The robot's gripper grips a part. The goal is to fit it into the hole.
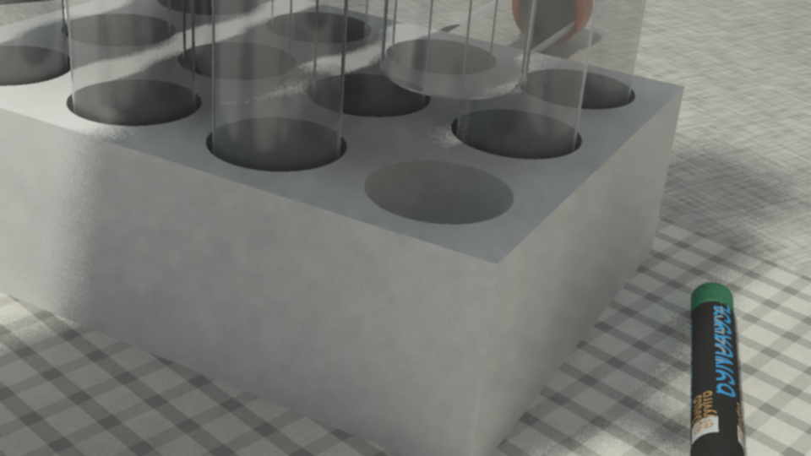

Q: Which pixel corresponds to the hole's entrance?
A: (439, 190)
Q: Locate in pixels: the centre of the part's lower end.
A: (451, 76)
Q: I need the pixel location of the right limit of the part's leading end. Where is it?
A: (515, 82)
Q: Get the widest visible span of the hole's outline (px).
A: 150 px
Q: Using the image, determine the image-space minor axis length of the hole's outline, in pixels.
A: 62 px
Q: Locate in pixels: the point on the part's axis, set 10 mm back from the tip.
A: (456, 27)
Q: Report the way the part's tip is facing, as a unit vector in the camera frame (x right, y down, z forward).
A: [-0.08, 0.89, 0.45]
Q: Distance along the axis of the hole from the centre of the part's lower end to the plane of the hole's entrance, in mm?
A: 25.4 mm
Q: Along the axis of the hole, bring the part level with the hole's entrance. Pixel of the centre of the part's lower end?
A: (440, 192)
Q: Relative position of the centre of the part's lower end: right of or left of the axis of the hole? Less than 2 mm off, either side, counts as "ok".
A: ok
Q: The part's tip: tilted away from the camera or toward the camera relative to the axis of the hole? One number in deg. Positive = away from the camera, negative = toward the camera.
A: 0
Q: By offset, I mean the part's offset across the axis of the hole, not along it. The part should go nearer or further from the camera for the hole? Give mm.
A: Further, 1.0 mm.
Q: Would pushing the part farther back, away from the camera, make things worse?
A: No
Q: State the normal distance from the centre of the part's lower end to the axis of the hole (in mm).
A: 1.0 mm
